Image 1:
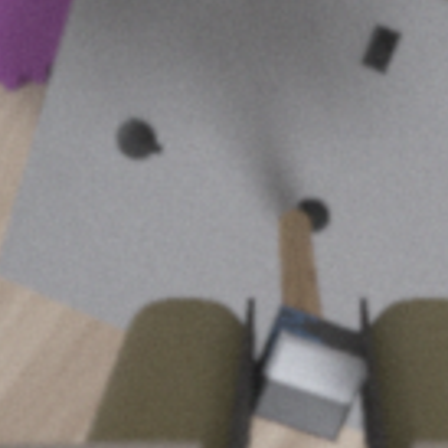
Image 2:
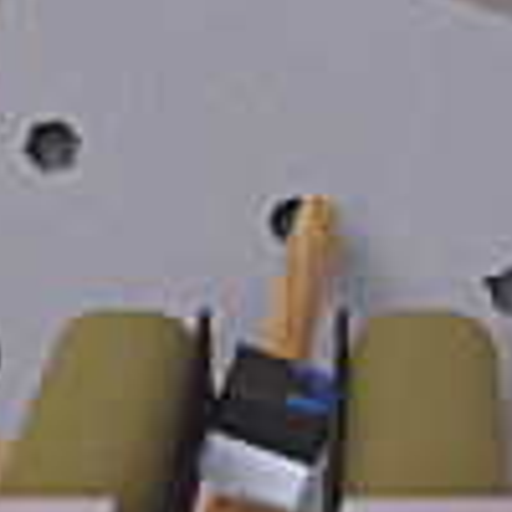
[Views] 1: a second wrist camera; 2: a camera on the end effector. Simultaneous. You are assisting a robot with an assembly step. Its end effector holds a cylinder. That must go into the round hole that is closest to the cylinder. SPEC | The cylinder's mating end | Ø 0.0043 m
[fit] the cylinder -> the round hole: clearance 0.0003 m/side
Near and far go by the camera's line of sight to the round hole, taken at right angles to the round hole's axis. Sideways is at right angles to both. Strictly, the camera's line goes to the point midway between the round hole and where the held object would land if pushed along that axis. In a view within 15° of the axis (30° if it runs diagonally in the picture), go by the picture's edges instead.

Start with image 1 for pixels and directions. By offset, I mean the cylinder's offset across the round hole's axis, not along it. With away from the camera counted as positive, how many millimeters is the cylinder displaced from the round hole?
2 mm
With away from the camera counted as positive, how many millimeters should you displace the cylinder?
-2 mm
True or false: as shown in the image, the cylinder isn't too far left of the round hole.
False
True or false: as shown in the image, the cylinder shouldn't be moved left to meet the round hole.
True
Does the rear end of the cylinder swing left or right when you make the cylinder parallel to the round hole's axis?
Left
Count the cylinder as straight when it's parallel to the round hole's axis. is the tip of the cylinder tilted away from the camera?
yes
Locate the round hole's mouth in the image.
x=311, y=215
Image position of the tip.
x=293, y=225
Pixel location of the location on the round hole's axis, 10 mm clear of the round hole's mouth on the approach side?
x=298, y=239
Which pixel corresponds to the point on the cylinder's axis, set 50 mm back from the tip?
x=309, y=389
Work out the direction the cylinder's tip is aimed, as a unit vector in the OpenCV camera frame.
[-0.04, -0.38, 0.92]
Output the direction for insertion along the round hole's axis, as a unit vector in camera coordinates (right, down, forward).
[0.16, -0.38, 0.91]
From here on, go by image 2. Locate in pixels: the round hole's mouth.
x=294, y=221
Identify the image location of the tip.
x=317, y=218
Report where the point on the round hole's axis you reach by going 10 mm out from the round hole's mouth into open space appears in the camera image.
x=305, y=257
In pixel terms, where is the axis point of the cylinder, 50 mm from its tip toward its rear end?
x=262, y=447
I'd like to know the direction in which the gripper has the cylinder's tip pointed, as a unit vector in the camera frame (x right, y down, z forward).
[0.04, -0.43, 0.90]
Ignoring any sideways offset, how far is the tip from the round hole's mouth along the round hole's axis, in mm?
2 mm
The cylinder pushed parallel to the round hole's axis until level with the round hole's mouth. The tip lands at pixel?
x=314, y=211
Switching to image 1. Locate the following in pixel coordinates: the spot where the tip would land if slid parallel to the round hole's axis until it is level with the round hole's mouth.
x=296, y=221
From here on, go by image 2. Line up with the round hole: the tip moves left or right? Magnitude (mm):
Left, 2 mm
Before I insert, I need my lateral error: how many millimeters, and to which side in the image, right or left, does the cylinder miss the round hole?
2 mm, right
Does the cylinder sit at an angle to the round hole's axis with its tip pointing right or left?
Right
